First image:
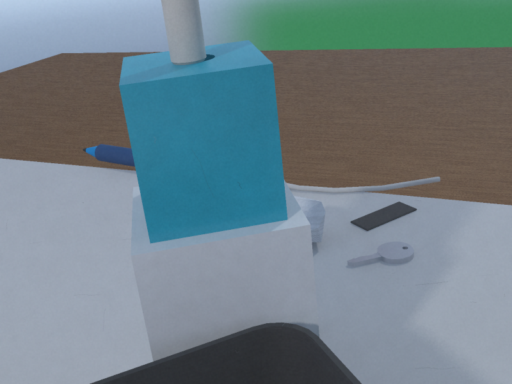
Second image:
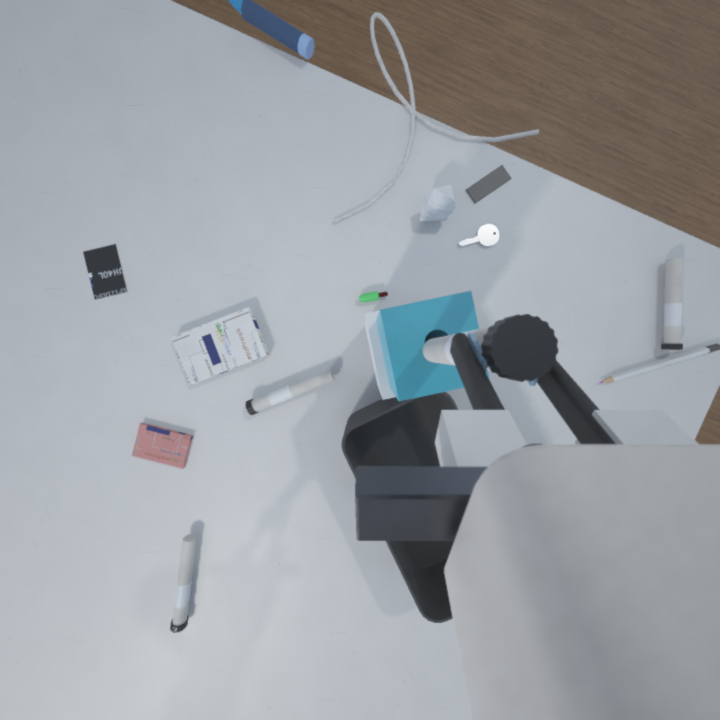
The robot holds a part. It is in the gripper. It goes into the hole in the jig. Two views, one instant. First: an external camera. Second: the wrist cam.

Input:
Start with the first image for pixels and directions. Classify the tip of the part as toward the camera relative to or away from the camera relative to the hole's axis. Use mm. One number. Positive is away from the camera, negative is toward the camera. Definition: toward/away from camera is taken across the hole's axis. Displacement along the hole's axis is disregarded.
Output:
-4.2

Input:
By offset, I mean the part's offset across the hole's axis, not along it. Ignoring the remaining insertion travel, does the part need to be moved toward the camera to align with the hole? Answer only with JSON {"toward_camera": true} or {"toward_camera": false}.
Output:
{"toward_camera": false}

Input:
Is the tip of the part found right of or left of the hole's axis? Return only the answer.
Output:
left

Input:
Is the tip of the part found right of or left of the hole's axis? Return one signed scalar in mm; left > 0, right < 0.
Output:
2.8
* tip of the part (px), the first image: (189, 61)
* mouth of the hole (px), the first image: (195, 58)
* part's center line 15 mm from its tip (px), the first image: (183, 22)
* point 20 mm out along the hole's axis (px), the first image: (188, 7)
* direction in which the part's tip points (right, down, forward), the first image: [0.11, 0.91, 0.40]
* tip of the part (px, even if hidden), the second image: (434, 350)
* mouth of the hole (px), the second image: (437, 342)
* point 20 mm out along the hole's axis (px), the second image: (446, 341)
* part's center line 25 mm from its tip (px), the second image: (445, 350)
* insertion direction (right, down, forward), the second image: [0.00, -0.01, 1.00]
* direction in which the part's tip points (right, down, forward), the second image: [0.00, -0.01, 1.00]
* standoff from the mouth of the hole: 0.2 mm
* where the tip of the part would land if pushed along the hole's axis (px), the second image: (434, 350)
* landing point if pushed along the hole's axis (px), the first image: (189, 61)
